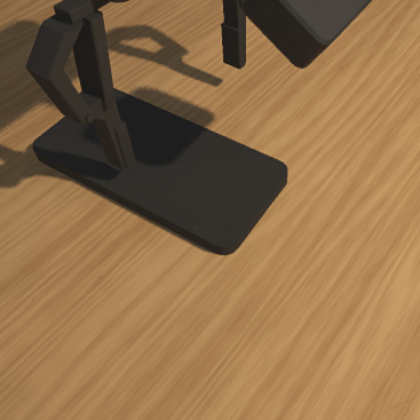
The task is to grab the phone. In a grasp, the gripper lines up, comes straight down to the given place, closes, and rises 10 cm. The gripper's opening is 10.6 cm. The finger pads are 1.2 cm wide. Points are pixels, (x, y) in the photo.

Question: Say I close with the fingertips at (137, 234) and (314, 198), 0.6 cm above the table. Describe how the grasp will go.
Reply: It slips out as the fingers close.
